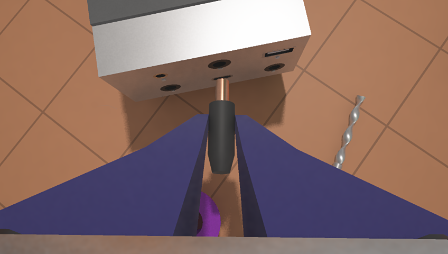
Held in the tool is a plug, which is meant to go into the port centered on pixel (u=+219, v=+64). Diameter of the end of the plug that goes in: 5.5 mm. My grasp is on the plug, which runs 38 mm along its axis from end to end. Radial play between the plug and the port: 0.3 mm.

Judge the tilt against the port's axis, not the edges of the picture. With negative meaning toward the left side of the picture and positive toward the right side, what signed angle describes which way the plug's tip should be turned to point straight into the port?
-11°
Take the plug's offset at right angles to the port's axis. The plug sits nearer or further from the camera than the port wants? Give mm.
Nearer, 10 mm.
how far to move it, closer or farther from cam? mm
farther, 10 mm
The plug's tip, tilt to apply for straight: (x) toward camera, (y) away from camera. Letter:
x
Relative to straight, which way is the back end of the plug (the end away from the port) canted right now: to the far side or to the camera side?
Camera side
